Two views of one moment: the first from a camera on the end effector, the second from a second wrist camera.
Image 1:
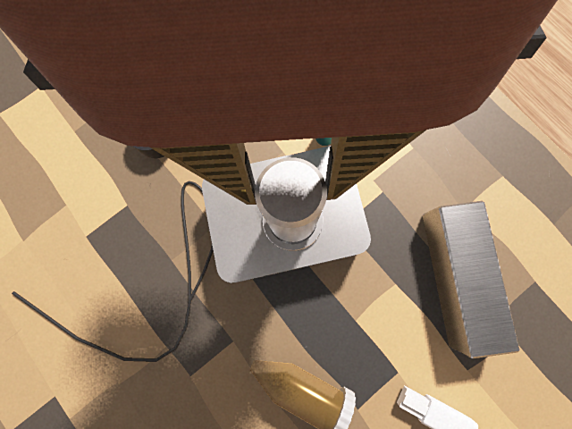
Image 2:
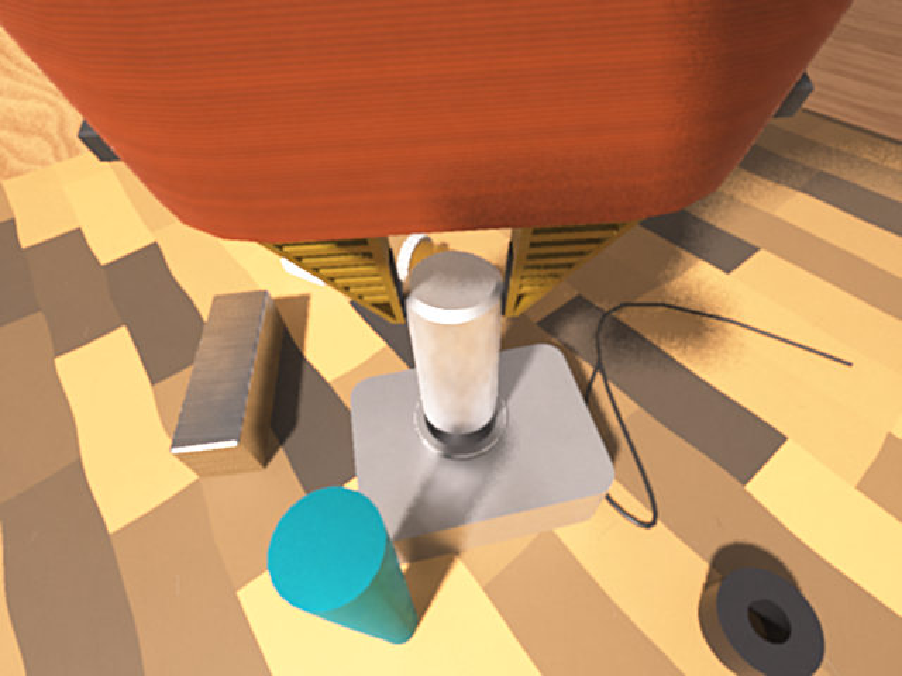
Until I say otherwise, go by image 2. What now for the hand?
It's lined up and straight, so slide it straight in.
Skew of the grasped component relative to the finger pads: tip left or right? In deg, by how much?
0°
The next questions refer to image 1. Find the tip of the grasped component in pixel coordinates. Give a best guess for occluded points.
(292, 218)
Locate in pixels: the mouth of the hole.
(292, 220)
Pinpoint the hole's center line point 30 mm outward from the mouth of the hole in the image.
(292, 211)
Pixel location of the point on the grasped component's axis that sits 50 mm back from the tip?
(291, 200)
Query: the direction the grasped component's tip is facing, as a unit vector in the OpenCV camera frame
[0.02, 0.16, 0.99]
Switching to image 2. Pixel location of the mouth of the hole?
(460, 413)
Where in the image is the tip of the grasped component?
(459, 403)
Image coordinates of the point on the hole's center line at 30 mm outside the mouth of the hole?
(457, 371)
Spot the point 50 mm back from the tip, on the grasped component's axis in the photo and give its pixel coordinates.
(454, 318)
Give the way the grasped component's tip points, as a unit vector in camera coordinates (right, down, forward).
[0.04, 0.63, 0.78]
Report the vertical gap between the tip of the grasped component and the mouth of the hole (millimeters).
7.9 mm
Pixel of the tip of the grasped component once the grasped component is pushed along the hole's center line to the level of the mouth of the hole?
(460, 413)
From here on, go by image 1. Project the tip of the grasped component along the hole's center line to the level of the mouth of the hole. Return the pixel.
(292, 220)
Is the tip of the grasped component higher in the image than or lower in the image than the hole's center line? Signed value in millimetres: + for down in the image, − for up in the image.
0.0
